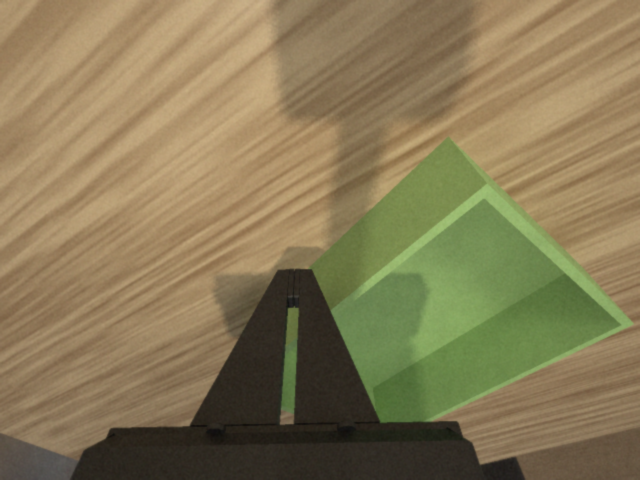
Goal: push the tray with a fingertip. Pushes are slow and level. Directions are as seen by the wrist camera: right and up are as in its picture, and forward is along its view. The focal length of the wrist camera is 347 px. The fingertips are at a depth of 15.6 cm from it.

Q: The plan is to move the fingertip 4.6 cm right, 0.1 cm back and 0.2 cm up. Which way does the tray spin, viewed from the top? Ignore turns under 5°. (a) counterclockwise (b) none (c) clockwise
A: c

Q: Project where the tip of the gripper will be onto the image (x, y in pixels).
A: (396, 269)

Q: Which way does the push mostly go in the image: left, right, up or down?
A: right

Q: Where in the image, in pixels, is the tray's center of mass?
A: (403, 317)

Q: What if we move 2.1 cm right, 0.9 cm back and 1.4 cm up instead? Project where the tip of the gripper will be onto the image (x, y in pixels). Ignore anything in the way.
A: (342, 242)

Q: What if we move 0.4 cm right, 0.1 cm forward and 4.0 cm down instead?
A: (303, 361)

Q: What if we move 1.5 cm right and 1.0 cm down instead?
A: (328, 296)

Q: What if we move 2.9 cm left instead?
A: (230, 273)

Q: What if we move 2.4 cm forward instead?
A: (298, 269)

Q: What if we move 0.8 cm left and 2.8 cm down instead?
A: (277, 336)
